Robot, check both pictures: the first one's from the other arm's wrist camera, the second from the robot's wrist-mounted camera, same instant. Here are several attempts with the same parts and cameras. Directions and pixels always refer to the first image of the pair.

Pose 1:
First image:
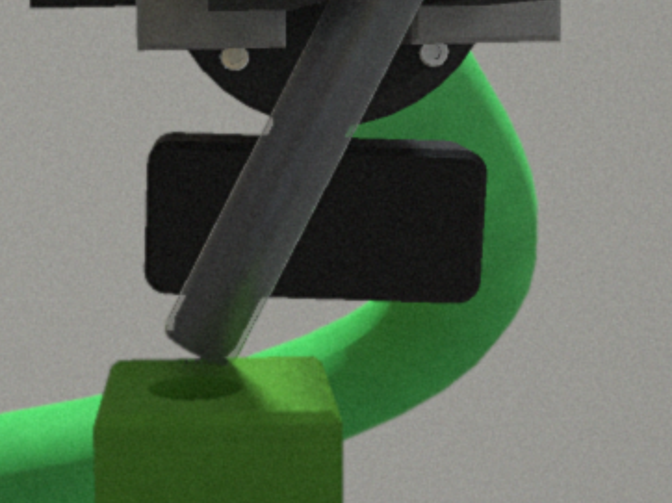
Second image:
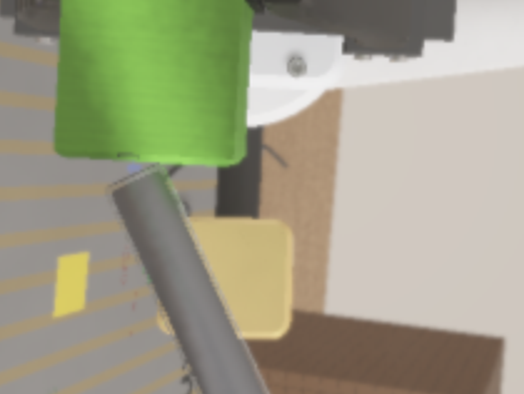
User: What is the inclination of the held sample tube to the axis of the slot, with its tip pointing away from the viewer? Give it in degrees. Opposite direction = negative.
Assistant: 1
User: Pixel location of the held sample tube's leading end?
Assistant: [197, 347]

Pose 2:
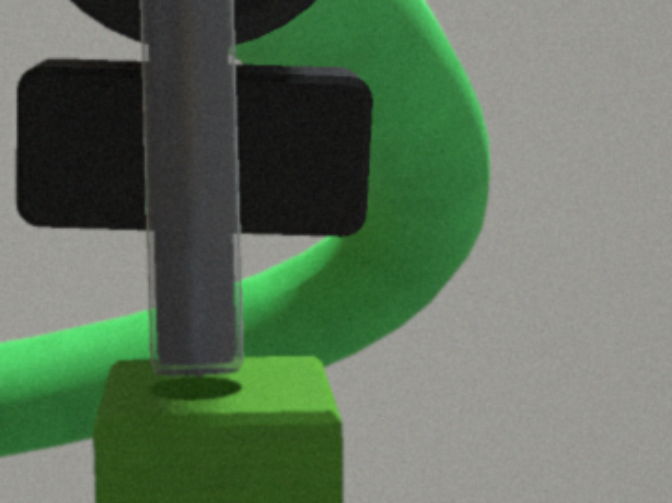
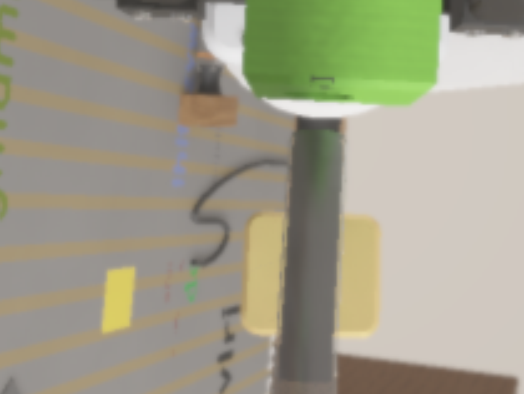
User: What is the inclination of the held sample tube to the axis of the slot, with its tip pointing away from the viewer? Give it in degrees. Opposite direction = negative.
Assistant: -9
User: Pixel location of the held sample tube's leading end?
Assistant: [197, 371]
